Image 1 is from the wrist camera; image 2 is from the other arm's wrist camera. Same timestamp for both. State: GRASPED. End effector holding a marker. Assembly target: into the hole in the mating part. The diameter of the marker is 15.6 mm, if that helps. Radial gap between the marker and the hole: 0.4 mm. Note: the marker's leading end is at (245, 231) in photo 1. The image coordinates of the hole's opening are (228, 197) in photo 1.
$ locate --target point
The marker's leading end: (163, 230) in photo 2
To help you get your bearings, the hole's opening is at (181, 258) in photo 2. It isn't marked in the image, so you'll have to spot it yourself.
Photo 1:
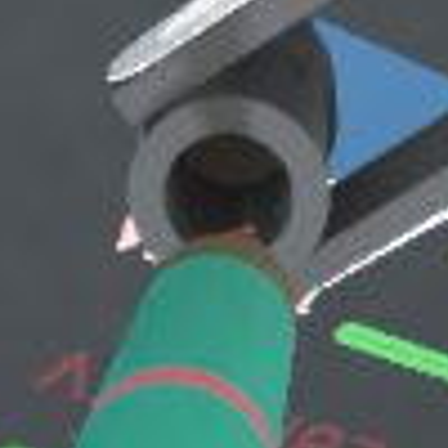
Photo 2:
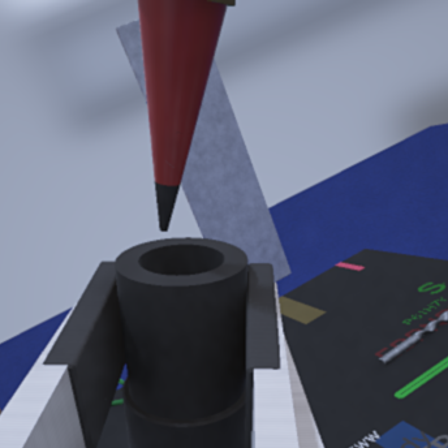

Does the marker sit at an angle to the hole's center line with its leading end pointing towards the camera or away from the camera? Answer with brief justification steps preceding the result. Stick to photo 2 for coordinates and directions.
If it were straight, the marker would be seen about 72° from end-on
It's seen about 68° from end-on
Its rear end leans 72 - 68 = 4° towards the camera, so its leading end points away from the camera
So: Away
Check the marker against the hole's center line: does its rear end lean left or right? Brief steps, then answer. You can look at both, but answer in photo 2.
Leading end at (163, 230)
30 mm back along its center line: (178, 47)
If it were straight, that would be at (151, 45)
The difference has a component of 26.7 px right
At about 6.49 px/mm, that's 26.7 / 6.49 = 4.1 mm
Its rear end leans asin(4.1 / 30) = 8° that way, so its leading end points left
So: Right
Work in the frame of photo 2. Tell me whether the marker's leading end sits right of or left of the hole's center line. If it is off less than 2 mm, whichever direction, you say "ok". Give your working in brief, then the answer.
Leading end at (163, 230), hole at (181, 258)
Gap along the axis ≈ 5.9 mm
Pushed straight in, it lands at (165, 260)
Its miss has a component of 16.3 px left
Scale that way ≈ 5.28 px/mm
Offset = 16.3 / 5.28 = 3.1 mm
So: Left
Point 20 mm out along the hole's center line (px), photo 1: (222, 258)
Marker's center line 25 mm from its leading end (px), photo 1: (230, 282)
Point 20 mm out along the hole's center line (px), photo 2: (176, 150)
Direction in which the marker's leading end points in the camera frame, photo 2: [-0.15, 0.85, 0.50]
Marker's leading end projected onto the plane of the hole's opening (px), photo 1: (246, 214)
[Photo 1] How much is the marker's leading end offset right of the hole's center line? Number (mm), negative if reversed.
2.4
